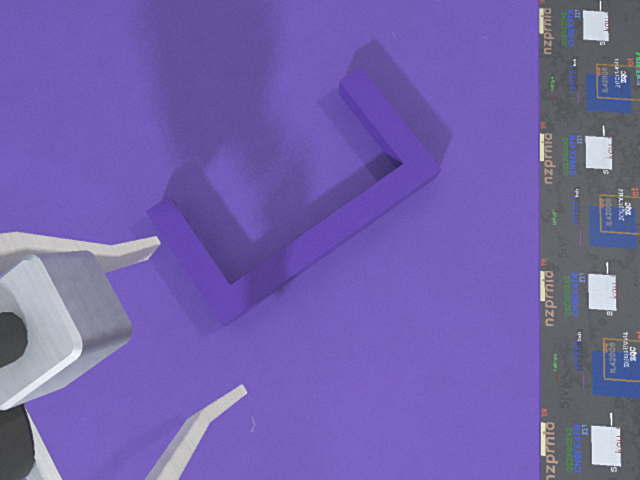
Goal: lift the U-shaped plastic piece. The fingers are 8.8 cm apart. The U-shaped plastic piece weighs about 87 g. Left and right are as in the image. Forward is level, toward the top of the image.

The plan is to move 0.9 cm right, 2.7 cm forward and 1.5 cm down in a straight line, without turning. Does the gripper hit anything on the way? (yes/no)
no
